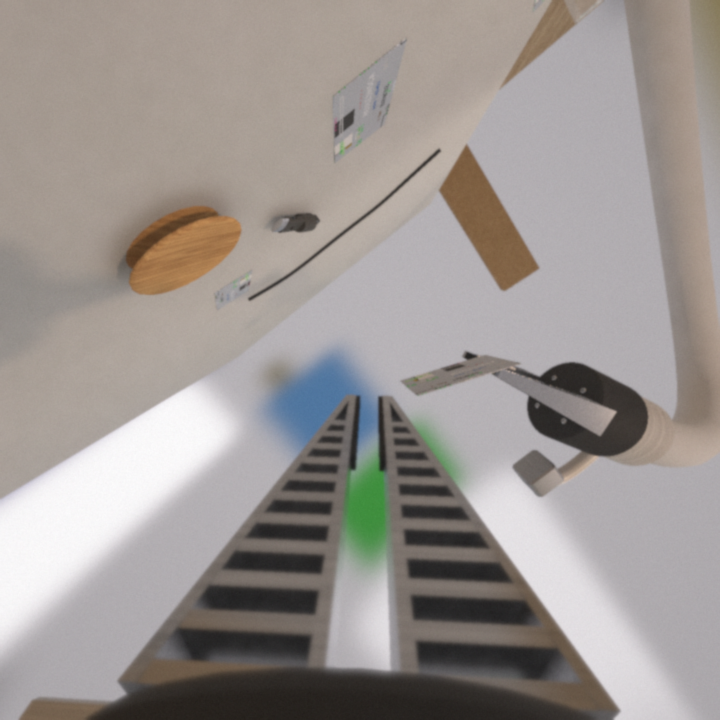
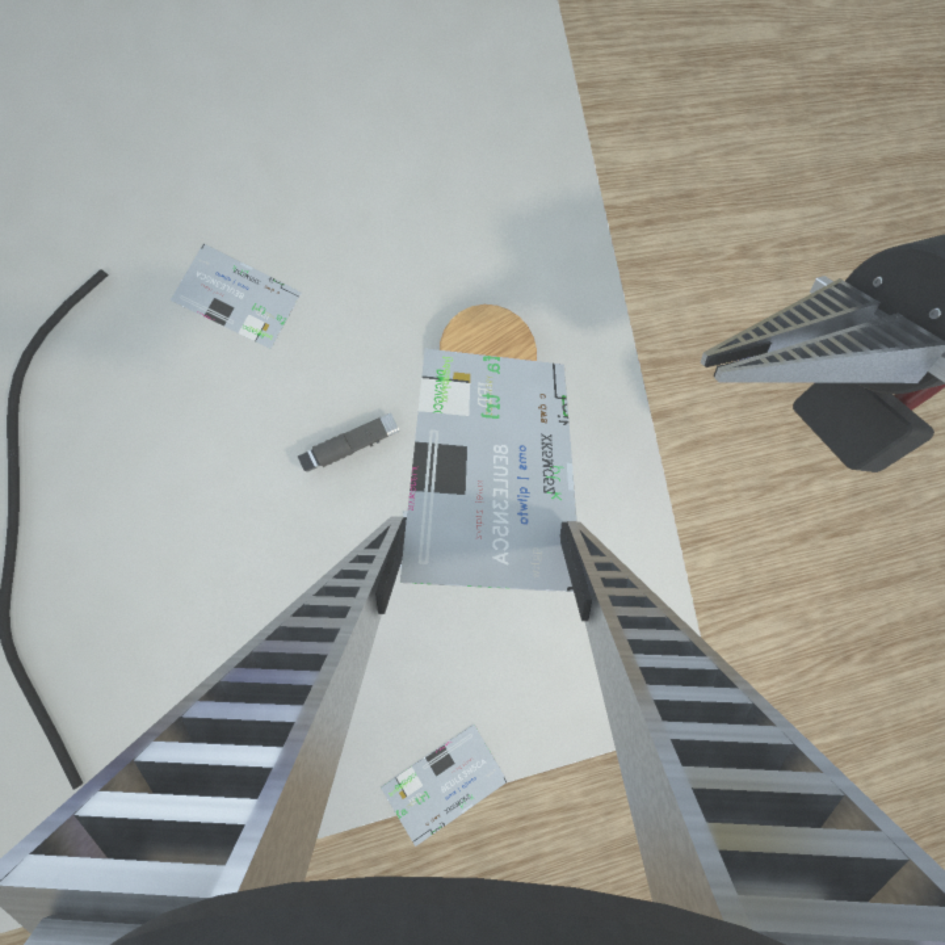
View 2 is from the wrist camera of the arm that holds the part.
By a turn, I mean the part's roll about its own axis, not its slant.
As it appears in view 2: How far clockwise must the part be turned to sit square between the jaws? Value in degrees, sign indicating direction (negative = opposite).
-8

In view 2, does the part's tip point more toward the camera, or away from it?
Away
